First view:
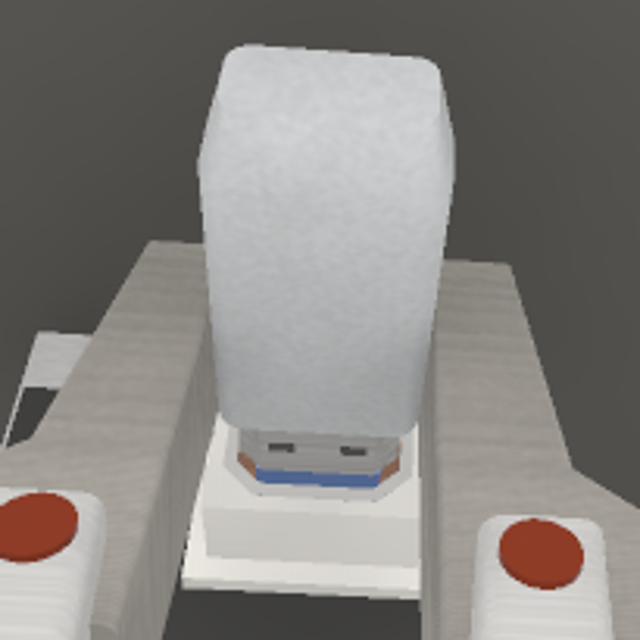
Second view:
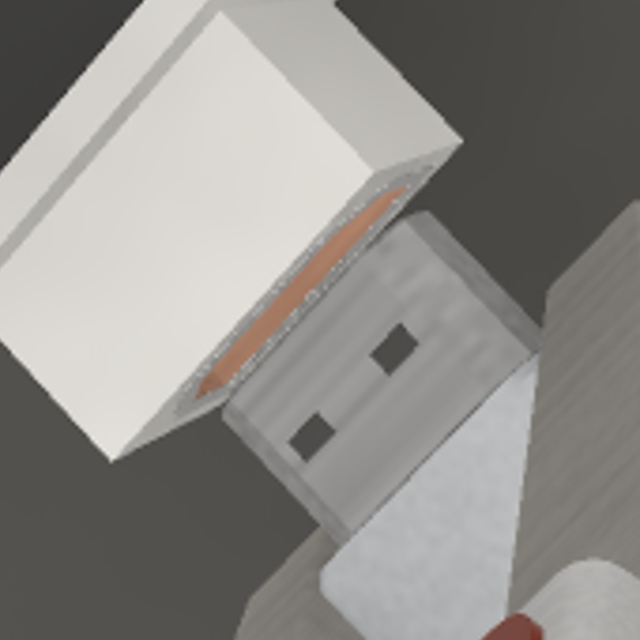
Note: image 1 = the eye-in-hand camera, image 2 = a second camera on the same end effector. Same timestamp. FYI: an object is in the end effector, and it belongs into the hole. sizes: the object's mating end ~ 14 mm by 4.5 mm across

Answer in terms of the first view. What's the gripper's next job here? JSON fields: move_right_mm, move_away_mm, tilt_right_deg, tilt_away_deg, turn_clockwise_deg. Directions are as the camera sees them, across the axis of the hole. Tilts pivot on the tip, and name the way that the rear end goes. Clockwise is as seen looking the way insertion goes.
{"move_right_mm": 0.0, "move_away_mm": -0.2, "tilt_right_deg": 0, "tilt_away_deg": 0, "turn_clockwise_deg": 0}
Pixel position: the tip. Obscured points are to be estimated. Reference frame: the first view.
(319, 450)
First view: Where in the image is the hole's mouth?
(319, 459)
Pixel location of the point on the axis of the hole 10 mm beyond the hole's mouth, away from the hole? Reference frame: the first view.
(321, 400)
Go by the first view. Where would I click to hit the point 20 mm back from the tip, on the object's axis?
(323, 320)
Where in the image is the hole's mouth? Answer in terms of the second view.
(291, 297)
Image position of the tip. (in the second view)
(312, 315)
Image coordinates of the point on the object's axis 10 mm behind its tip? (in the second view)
(456, 469)
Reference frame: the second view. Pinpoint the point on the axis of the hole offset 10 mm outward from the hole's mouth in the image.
(435, 451)
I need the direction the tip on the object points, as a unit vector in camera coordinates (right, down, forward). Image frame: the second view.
[-0.70, -0.71, 0.10]
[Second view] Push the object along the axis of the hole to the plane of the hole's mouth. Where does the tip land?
(294, 296)
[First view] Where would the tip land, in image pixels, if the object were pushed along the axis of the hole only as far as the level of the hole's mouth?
(318, 457)
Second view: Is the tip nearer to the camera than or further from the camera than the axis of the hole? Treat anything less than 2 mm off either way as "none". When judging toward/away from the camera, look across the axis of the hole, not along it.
none
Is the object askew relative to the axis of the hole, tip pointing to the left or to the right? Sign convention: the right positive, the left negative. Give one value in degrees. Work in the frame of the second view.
0
